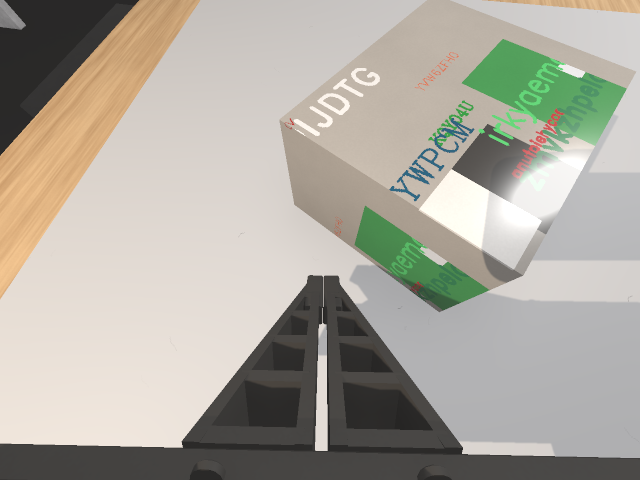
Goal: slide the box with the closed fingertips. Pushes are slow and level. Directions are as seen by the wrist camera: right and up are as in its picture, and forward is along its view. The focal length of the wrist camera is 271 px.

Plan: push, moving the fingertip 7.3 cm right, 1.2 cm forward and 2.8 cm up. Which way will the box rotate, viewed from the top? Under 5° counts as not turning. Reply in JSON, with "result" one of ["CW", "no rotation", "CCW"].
{"result": "CCW"}
